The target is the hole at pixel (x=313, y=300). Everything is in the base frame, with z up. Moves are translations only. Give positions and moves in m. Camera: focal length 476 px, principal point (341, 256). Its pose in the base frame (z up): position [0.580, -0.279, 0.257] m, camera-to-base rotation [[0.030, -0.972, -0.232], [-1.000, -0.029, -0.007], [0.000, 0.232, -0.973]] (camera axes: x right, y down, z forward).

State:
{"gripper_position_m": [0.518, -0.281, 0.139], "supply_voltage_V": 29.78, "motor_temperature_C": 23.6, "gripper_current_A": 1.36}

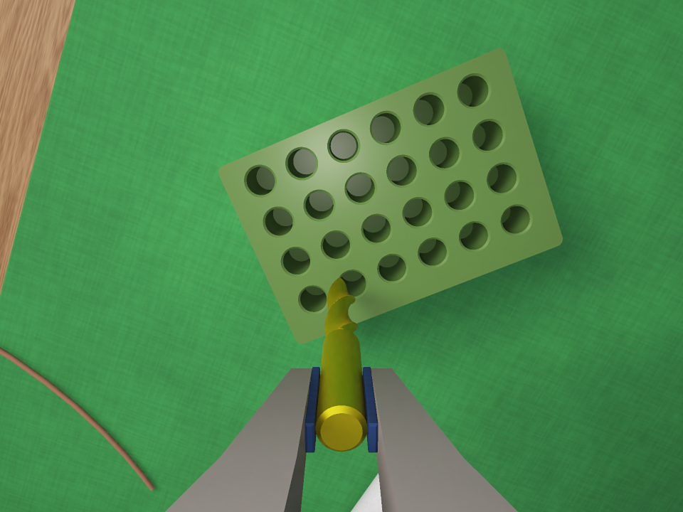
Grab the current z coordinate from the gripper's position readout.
0.139
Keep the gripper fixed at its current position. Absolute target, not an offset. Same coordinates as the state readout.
[0.518, -0.281, 0.139]
